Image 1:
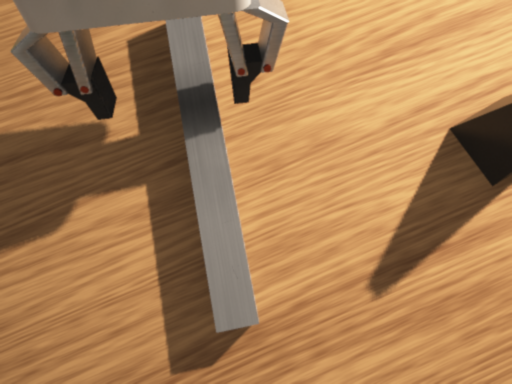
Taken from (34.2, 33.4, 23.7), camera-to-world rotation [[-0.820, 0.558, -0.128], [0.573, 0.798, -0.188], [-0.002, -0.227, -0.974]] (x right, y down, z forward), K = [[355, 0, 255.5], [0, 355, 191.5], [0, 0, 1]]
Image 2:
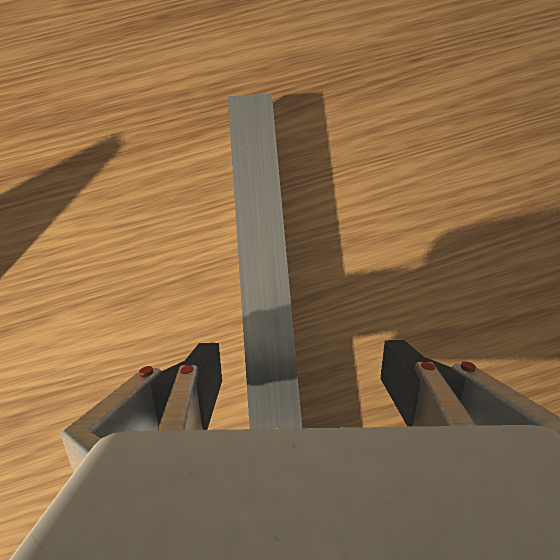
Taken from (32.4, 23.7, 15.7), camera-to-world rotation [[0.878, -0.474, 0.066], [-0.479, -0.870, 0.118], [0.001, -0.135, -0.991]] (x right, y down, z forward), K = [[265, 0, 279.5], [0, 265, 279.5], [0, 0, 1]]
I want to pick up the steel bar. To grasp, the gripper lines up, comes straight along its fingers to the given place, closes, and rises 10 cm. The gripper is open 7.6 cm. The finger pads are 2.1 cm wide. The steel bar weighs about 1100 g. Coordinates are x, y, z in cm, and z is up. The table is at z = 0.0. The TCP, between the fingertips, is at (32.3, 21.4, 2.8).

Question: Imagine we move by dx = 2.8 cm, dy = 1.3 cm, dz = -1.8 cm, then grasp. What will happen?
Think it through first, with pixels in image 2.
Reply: Open fingertips: (262, 310) and (400, 308)
Their height above the table: 1.0 cm
Way in: a finger hits the steel bar at (244, 348).
Answer: A finger hits the steel bar on the way in.
